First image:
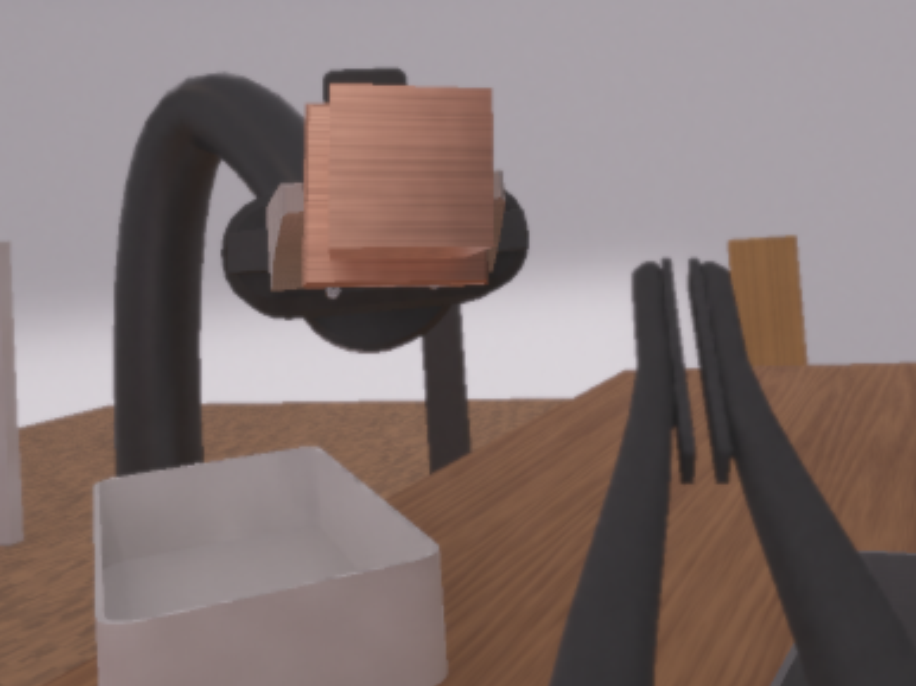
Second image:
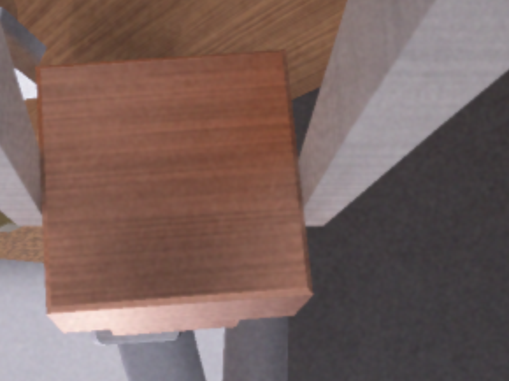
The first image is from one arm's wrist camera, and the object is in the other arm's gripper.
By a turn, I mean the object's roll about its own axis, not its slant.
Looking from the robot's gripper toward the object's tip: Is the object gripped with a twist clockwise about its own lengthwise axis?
No

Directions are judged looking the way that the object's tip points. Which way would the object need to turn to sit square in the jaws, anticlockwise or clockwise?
Clockwise

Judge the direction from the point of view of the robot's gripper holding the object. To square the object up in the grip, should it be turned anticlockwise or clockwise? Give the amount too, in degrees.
4° clockwise
